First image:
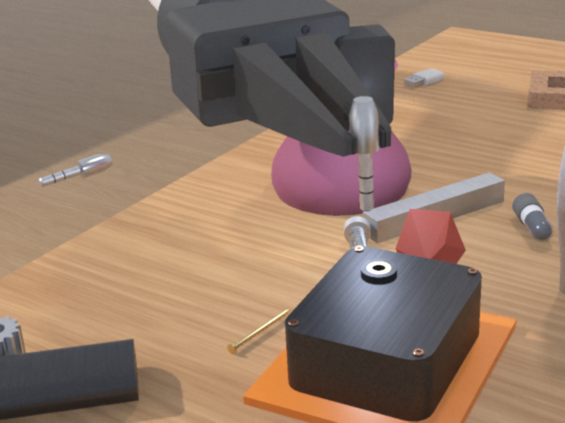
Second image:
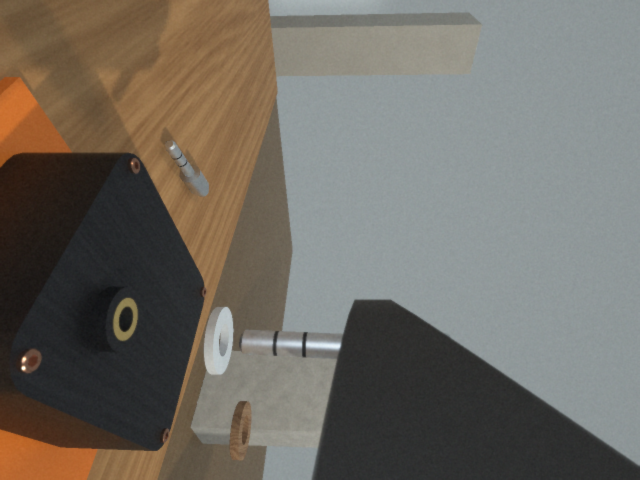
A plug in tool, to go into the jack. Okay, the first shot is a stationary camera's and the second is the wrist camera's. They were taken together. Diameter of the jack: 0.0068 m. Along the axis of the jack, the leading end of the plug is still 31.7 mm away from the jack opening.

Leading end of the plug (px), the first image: x=367, y=209
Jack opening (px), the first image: x=378, y=267
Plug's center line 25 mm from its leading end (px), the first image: x=365, y=159
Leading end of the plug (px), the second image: x=241, y=341
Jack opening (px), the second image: x=126, y=319
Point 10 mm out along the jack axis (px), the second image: x=162, y=319
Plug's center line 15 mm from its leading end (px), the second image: x=297, y=344
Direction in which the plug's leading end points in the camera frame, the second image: [-1.00, -0.02, 0.08]
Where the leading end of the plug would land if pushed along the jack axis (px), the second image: x=125, y=339
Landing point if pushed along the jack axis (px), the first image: x=367, y=269

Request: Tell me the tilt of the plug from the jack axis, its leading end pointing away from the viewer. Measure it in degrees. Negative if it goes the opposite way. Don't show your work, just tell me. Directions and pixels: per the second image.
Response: 2

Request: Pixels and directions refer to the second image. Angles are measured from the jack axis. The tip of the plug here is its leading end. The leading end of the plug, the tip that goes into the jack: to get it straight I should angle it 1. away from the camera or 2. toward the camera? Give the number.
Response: 2

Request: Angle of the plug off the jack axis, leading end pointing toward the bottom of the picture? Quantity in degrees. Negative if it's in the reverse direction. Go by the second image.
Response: -1

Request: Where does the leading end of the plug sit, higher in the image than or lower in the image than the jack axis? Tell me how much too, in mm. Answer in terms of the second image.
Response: Lower, 5.2 mm

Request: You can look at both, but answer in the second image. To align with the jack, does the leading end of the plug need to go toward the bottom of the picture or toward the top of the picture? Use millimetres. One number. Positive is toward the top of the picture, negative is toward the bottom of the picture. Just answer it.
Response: 5.2
